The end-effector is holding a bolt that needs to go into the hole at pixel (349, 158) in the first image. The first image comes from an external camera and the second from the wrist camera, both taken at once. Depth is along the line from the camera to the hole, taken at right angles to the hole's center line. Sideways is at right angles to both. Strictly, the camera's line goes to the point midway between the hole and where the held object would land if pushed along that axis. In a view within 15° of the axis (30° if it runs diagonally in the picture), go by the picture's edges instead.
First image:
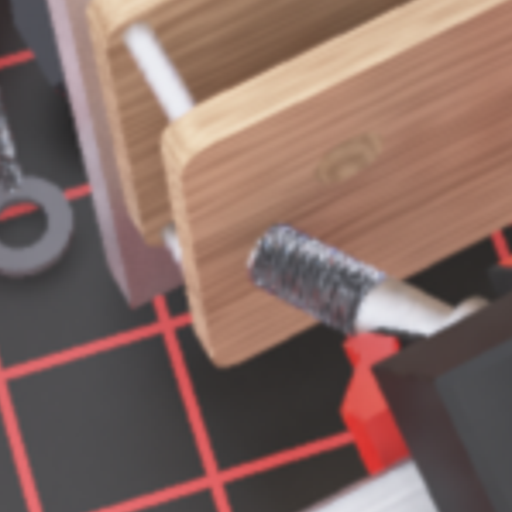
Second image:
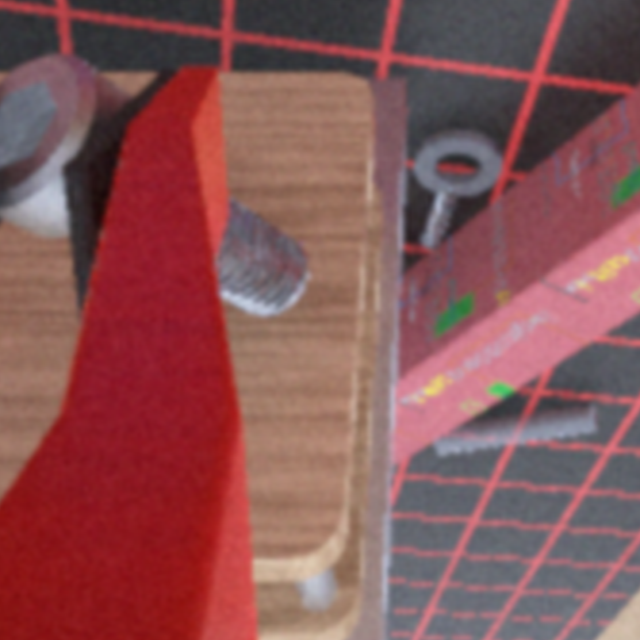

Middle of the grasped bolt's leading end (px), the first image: (268, 253)
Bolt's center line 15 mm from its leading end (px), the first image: (339, 290)
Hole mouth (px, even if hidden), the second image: (139, 359)
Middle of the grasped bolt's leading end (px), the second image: (275, 277)
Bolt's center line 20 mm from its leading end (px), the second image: (184, 223)
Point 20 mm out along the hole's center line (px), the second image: (104, 274)
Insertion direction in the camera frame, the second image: [0.00, 0.68, 0.74]
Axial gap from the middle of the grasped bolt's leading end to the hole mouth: 4 mm
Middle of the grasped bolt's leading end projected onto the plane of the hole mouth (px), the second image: (279, 293)
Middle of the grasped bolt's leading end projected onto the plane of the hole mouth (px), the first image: (257, 234)
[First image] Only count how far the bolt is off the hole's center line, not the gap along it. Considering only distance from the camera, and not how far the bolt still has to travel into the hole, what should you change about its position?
Move it closer to the camera
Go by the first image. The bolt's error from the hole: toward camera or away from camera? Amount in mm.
Away from camera, 7 mm.
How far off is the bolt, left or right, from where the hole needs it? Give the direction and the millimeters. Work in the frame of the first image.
20 mm left
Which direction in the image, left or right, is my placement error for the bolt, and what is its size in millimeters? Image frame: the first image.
Left, 20 mm
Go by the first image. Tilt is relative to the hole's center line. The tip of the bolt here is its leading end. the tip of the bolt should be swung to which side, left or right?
right
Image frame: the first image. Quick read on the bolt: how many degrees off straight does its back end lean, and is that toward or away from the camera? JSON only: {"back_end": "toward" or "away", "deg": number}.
{"back_end": "toward", "deg": 7.0}
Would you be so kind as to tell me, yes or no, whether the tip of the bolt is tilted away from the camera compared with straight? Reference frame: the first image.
Yes
